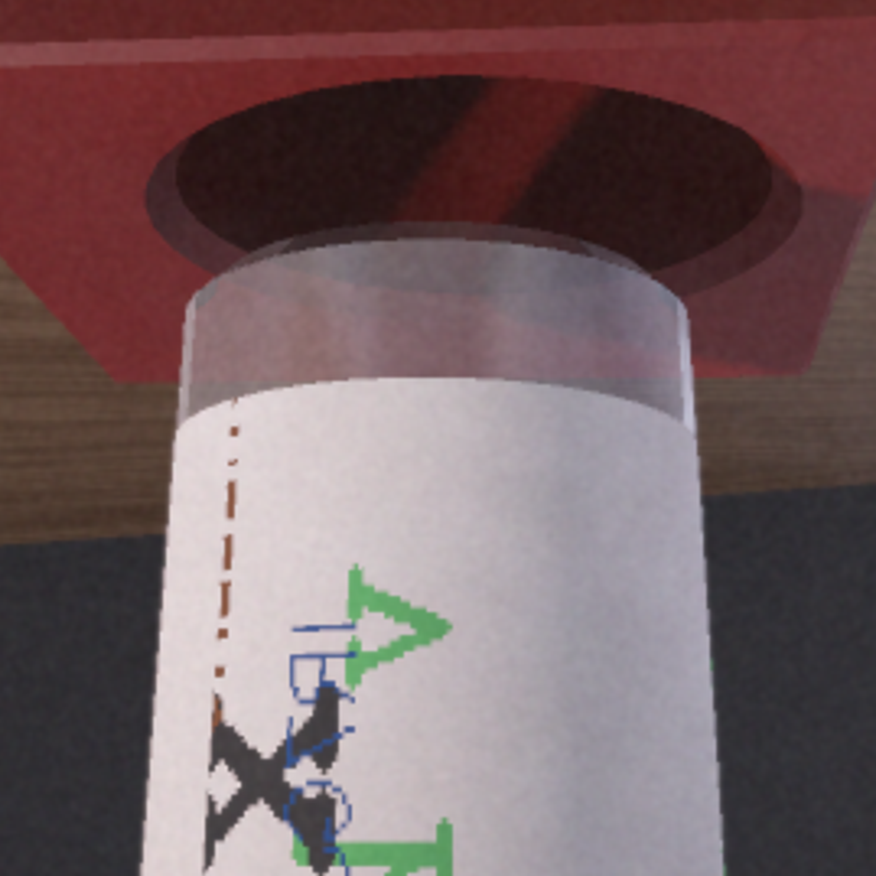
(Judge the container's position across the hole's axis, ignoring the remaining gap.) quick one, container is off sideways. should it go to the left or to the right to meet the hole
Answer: to the right

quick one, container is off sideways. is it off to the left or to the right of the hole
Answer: to the left
